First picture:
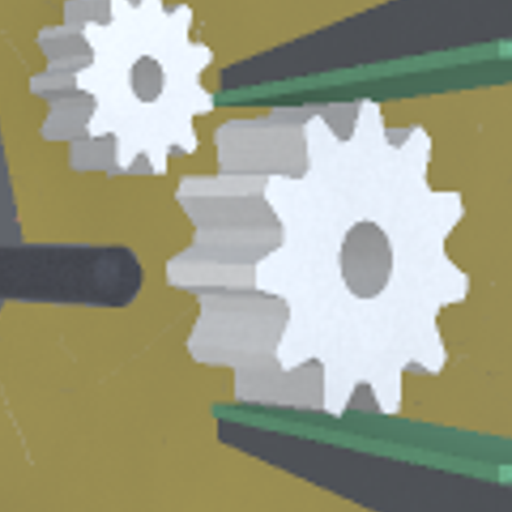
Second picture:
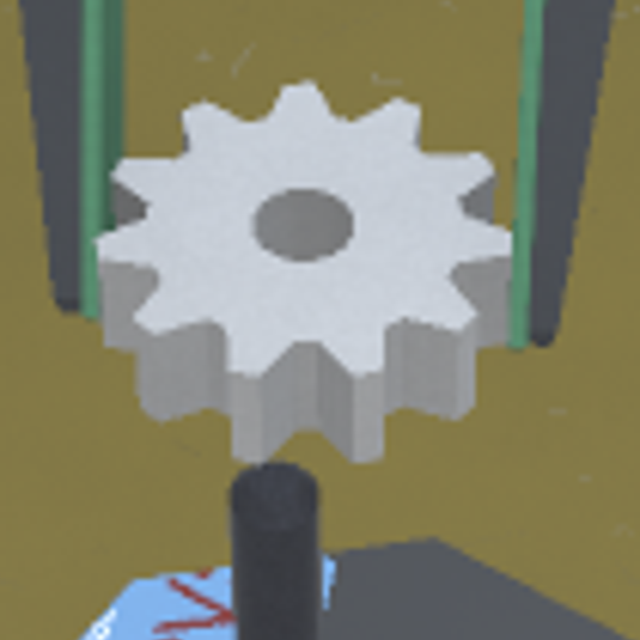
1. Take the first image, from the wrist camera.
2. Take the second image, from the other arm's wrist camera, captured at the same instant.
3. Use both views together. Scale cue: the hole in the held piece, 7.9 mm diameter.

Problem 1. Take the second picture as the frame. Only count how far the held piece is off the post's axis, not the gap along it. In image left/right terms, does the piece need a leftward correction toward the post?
Yes
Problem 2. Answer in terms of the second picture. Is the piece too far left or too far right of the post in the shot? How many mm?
Right, 3 mm
